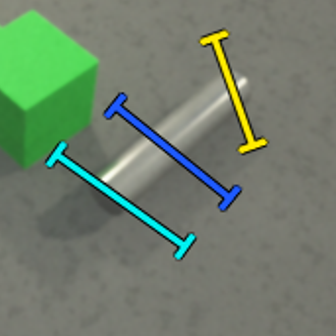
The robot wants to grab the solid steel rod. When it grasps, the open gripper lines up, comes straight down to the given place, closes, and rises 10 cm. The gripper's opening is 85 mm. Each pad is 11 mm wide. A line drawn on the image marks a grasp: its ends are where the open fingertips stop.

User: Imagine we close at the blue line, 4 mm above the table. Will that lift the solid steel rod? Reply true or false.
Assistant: true
